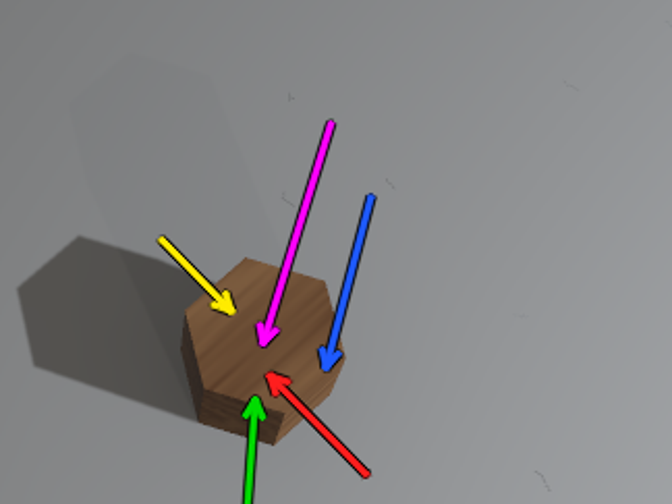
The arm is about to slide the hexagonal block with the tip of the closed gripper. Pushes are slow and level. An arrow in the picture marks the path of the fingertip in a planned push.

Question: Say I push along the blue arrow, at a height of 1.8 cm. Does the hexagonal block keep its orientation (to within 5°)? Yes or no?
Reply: No
